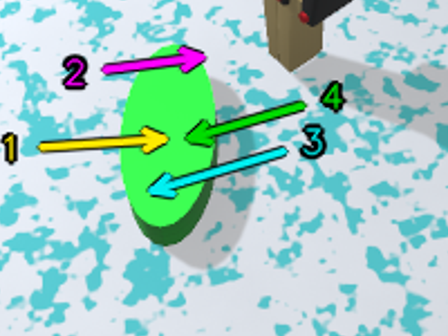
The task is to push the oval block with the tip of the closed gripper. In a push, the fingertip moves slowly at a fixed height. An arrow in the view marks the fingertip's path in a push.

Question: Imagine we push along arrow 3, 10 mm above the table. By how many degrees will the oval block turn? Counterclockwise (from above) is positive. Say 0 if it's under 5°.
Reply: -37
